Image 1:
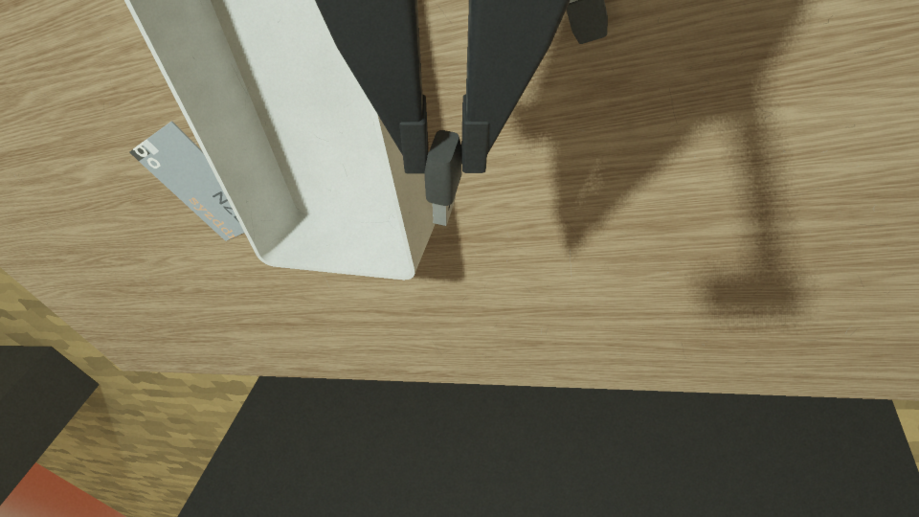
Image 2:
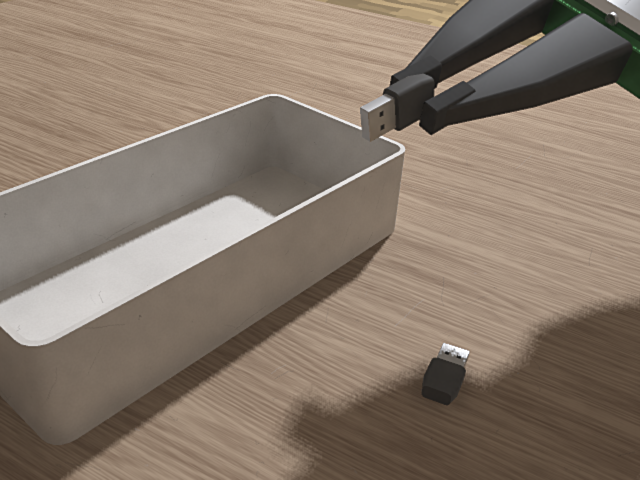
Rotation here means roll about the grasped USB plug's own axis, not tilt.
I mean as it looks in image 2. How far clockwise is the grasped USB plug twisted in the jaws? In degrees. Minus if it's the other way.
-15
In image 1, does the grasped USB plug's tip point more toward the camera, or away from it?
Away
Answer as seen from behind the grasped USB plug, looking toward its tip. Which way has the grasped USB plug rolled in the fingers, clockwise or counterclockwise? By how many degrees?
15° clockwise
